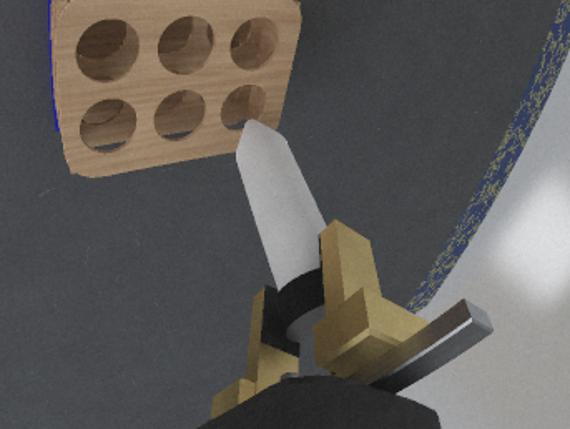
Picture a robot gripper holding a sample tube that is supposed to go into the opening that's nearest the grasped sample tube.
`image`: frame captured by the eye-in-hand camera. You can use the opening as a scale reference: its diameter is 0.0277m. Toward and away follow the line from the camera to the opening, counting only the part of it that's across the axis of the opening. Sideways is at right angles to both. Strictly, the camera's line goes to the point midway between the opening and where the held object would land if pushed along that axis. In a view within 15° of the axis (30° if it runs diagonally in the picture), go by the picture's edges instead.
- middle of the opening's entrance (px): [244, 108]
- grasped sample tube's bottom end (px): [251, 124]
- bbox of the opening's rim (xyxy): [220, 84, 267, 131]
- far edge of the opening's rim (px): [258, 122]
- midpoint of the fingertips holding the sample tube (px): [308, 270]
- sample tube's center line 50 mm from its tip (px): [277, 191]
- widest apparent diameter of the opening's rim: 53 px
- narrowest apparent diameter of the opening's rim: 40 px
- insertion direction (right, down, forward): [-0.56, -0.57, 0.60]
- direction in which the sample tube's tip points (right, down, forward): [-0.31, -0.67, 0.67]
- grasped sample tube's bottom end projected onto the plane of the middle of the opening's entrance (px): [246, 119]
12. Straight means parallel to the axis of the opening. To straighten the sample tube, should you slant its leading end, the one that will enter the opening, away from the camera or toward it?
toward
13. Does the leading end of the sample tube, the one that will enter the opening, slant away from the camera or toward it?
away
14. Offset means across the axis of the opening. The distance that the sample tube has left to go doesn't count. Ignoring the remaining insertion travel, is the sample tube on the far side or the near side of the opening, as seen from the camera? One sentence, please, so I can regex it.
It is on the far side.
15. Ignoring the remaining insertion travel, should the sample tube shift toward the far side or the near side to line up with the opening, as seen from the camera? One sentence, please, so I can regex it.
It should shift toward the near side.
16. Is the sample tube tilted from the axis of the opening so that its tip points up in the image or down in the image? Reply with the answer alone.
up
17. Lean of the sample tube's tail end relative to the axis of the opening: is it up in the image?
no
